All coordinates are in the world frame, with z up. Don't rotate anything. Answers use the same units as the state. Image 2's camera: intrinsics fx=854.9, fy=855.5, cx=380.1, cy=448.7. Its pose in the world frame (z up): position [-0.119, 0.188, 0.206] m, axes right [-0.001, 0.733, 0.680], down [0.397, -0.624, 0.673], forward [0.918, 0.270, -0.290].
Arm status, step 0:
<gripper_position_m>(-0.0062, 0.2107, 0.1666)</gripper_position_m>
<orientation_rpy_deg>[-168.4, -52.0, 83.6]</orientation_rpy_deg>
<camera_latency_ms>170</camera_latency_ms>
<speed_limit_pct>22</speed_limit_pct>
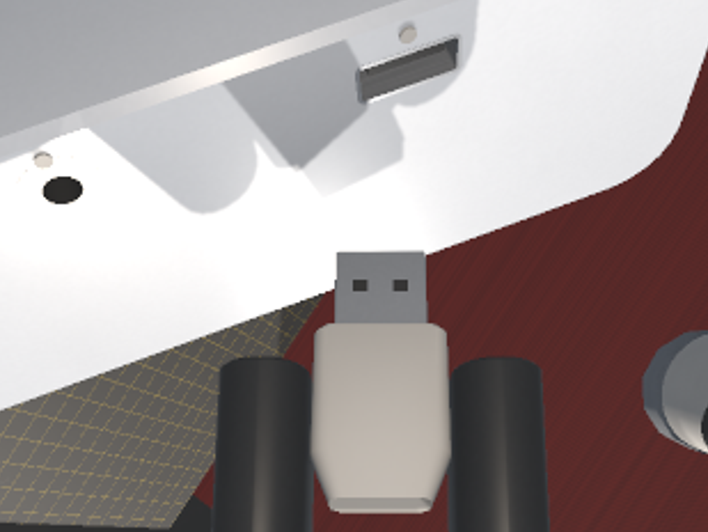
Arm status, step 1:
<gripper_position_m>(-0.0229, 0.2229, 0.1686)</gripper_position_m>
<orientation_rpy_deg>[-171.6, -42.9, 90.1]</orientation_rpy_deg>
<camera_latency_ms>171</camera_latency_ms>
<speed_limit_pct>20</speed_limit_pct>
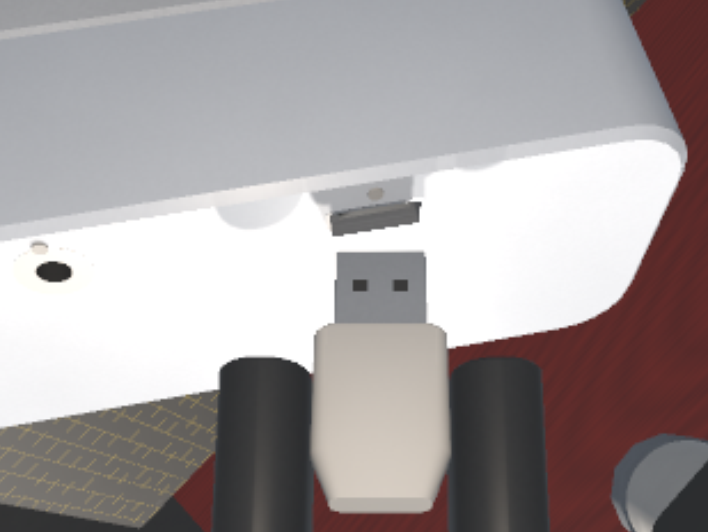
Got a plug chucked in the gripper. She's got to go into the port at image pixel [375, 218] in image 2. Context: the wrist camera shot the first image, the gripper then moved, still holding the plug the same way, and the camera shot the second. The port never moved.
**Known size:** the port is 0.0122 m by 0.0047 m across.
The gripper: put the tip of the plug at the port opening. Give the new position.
(-0.0269, 0.2250, 0.1654)
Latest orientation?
[-171.6, -42.9, 90.1]
